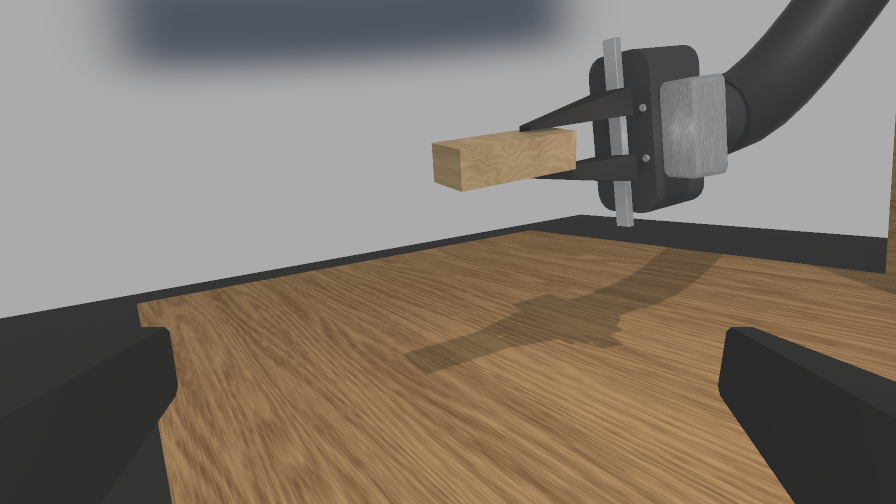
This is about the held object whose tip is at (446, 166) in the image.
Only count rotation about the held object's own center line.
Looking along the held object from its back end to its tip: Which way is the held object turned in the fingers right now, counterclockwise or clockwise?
counterclockwise
